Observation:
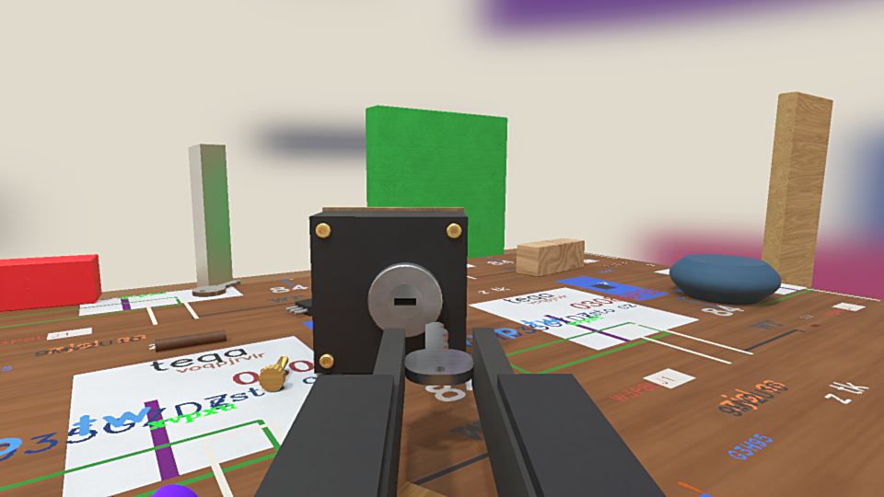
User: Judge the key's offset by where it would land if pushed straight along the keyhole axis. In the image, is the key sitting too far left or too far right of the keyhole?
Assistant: Right

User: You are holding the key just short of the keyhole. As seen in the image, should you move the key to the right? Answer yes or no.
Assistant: No

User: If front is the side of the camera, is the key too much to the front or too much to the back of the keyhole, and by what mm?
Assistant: Too much to the back, 7.2 mm.
